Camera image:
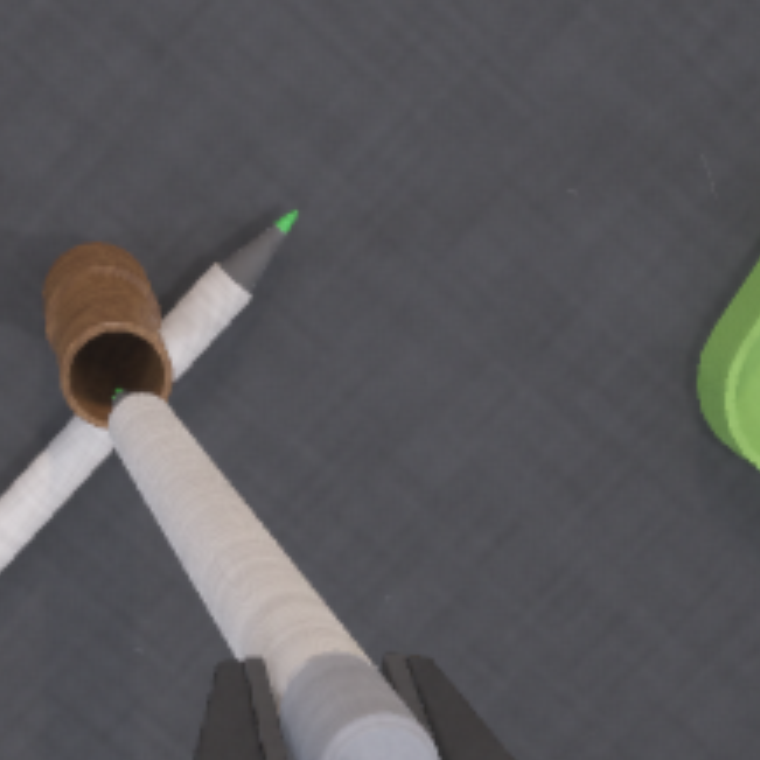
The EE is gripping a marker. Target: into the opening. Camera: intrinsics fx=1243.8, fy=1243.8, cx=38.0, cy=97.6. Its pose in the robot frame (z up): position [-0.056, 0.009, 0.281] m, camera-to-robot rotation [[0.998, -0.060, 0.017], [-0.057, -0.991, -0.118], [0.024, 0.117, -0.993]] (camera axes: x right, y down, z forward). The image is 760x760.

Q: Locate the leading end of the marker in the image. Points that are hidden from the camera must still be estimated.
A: (118, 392)

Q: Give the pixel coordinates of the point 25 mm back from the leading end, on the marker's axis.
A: (143, 429)

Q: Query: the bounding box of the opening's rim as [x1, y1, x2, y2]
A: [69, 330, 164, 423]

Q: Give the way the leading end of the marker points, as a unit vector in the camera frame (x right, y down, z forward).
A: [-0.12, -0.04, 0.99]

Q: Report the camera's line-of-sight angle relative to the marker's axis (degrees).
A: 19.0

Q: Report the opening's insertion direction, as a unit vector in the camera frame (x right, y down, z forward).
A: [-0.02, -0.12, 0.99]

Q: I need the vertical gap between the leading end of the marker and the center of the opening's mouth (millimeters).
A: 2.9

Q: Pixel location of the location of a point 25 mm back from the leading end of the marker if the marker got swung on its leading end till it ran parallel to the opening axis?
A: (129, 439)

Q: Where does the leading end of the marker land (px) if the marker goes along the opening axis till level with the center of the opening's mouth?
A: (116, 387)

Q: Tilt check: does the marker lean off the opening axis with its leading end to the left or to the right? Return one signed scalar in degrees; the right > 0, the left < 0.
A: -6.7

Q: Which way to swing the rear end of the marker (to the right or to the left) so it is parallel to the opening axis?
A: left

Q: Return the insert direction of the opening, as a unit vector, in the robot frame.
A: [0.00, 0.00, -1.00]

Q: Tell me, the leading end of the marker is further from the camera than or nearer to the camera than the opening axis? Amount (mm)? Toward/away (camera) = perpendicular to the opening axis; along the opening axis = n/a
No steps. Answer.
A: 2.1 mm further

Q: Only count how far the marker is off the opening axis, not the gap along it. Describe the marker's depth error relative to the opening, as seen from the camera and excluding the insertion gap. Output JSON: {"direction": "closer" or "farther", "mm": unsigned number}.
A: {"direction": "farther", "mm": 2.1}

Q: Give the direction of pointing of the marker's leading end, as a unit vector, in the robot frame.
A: [-0.10, -0.07, -0.99]

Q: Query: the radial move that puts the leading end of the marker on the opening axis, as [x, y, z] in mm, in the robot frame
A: [0.2, 2.2, 0.0]

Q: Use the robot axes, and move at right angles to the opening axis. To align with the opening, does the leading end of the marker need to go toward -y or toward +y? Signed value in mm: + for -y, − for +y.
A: -2.2

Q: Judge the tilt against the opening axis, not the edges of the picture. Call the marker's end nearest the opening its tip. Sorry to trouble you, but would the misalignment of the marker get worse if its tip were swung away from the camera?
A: Yes

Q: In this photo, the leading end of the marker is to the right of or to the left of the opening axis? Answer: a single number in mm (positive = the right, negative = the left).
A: -0.6
